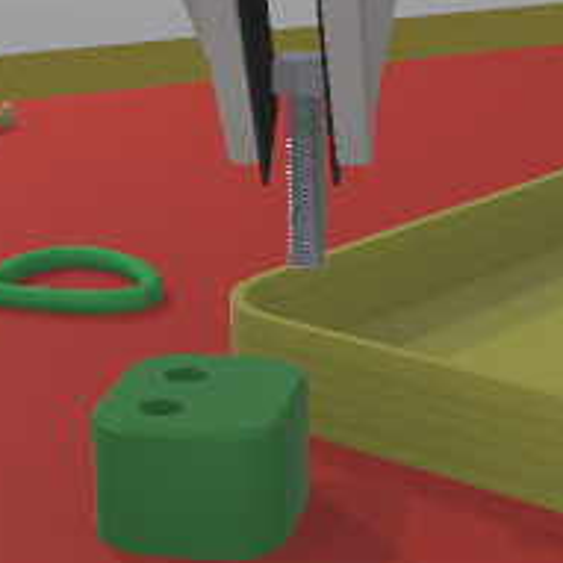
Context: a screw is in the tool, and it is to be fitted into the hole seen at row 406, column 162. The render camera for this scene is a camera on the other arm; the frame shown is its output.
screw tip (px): (306,264)
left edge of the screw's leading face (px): (287,264)
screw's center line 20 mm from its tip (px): (305,135)
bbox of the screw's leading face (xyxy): [287, 260, 325, 268]
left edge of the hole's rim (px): (139,407)
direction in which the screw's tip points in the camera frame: [0.01, 0.96, 0.29]
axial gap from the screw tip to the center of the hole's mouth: 19.8 mm
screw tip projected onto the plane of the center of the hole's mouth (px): (307,385)
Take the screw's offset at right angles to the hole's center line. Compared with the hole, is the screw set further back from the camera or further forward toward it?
Further back
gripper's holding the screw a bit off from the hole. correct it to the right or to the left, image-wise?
to the left
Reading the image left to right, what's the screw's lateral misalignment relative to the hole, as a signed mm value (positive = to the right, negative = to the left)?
+22.6 mm
